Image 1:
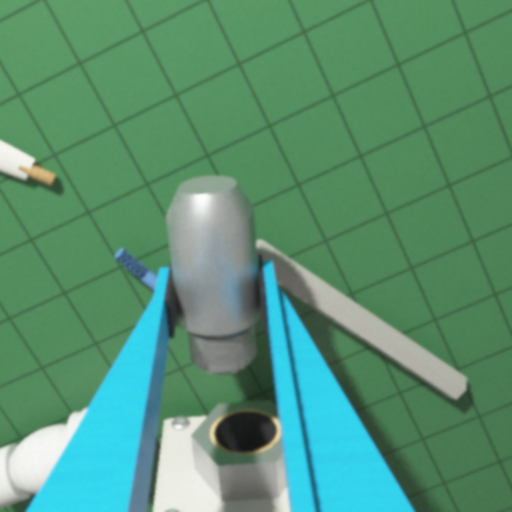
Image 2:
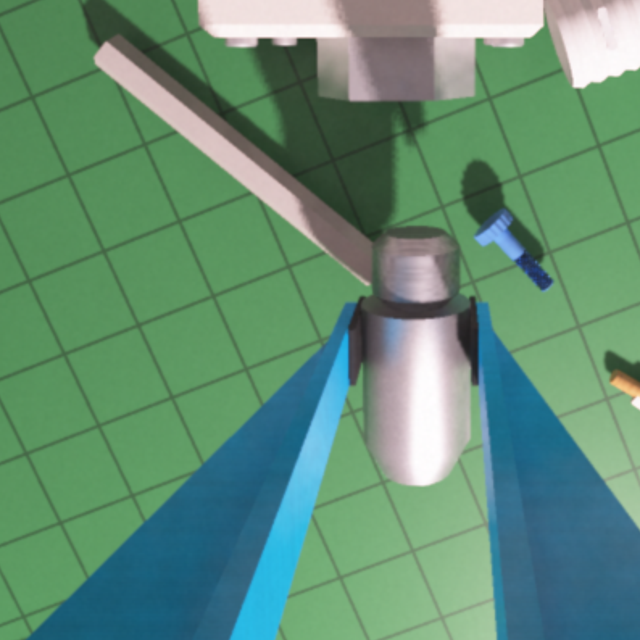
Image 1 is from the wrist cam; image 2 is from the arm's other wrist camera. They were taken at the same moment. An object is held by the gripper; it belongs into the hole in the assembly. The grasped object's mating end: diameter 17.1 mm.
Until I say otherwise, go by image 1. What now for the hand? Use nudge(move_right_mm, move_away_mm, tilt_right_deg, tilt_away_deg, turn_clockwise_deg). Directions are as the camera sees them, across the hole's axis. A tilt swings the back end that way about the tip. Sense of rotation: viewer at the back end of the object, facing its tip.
nudge(4.0, 5.4, 0, 0, 0)
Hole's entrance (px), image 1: (245, 431)
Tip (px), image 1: (224, 361)
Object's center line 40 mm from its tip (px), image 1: (210, 217)
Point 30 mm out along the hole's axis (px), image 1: (237, 335)
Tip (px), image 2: (415, 232)
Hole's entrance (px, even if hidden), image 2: (396, 96)
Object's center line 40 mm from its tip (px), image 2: (416, 428)
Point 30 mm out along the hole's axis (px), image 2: (398, 246)
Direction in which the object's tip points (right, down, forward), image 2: [0.00, -0.99, -0.14]
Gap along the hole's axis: 25.9 mm
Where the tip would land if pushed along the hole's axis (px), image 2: (414, 98)
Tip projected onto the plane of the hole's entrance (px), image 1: (232, 445)
